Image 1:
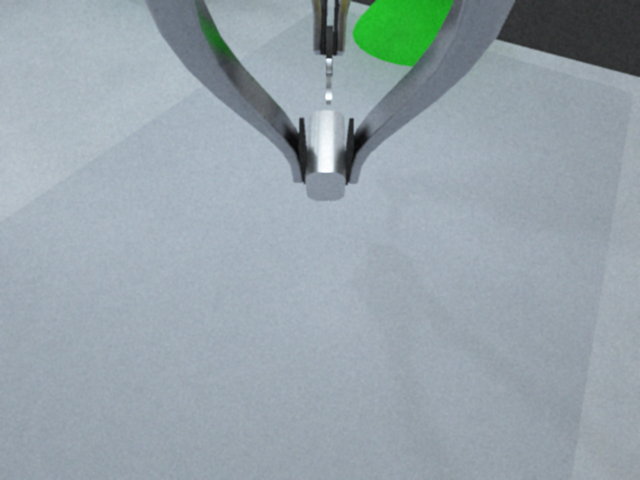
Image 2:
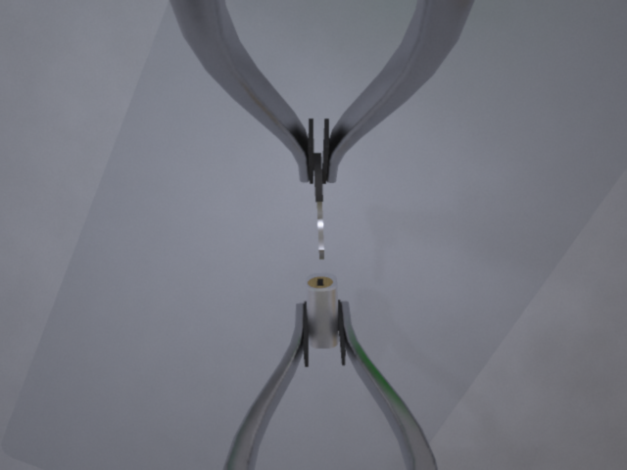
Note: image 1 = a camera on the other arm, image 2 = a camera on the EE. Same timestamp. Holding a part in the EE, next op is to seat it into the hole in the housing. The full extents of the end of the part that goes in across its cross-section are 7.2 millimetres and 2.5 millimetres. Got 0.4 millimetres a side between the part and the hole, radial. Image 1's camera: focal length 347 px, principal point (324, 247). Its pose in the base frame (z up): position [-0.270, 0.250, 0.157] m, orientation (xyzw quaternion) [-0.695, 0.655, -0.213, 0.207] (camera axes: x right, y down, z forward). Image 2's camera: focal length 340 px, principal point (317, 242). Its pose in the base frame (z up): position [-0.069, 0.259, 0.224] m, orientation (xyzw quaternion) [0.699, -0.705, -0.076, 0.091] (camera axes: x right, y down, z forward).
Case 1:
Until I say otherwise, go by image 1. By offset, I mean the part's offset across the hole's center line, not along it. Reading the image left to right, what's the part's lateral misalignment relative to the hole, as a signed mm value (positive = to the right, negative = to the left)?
+1.3 mm

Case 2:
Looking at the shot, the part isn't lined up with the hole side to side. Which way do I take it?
Left

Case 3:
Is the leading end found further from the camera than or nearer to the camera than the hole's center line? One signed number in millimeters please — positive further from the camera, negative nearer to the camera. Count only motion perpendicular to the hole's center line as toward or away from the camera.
-0.4
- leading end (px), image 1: (328, 102)
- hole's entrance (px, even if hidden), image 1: (325, 123)
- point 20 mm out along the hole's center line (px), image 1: (326, 93)
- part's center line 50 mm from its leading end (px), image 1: (329, 41)
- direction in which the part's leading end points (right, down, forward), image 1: [-0.02, 0.87, -0.49]
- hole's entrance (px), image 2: (320, 282)
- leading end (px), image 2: (321, 258)
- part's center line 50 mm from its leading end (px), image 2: (317, 157)
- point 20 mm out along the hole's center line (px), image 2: (318, 246)
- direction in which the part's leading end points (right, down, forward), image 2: [0.04, 0.94, 0.33]
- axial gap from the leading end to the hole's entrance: 13.5 mm
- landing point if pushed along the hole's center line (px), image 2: (322, 282)
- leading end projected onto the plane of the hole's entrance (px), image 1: (328, 122)
